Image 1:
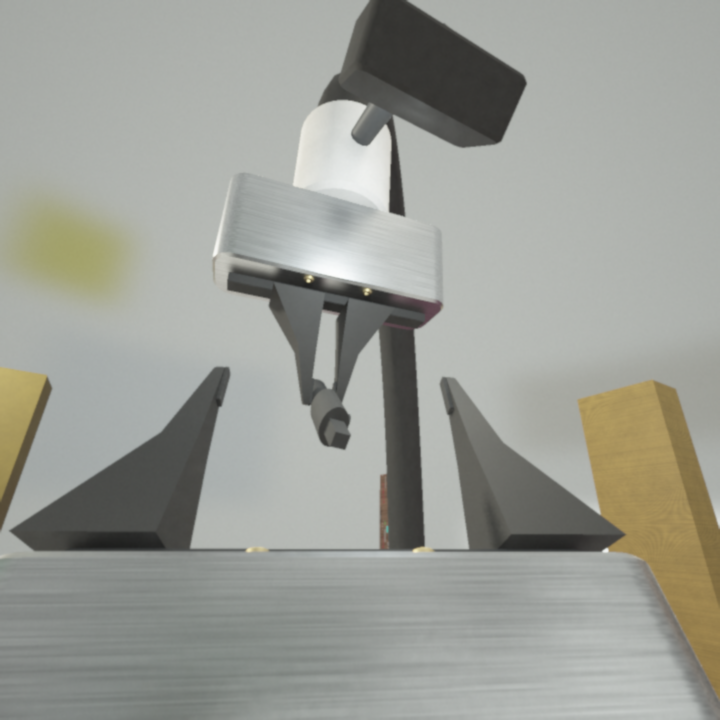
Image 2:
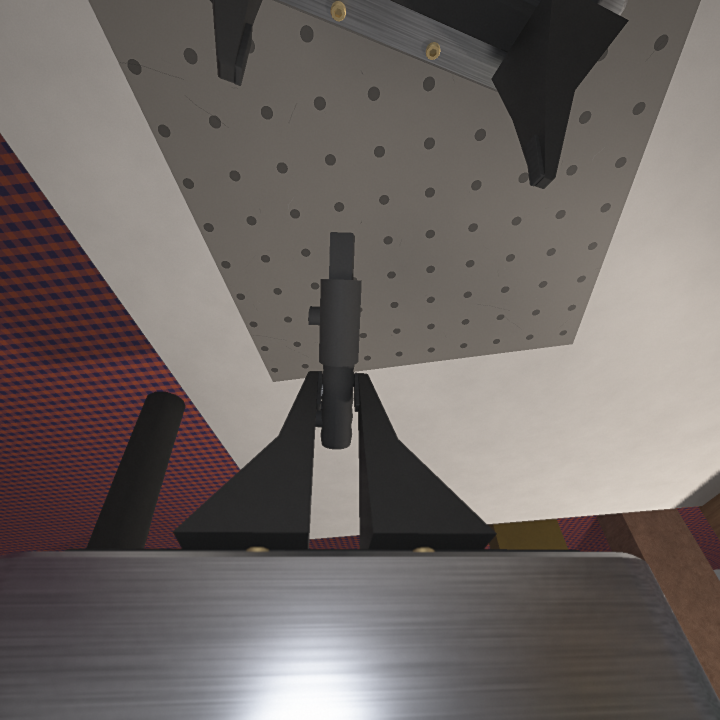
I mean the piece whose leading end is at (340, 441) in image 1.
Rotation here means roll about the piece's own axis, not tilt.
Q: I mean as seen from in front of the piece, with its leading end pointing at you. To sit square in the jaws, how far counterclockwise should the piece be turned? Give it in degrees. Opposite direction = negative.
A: 8
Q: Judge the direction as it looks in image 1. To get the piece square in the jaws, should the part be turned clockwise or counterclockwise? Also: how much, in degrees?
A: counterclockwise, 8 deg
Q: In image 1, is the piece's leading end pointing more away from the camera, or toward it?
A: toward
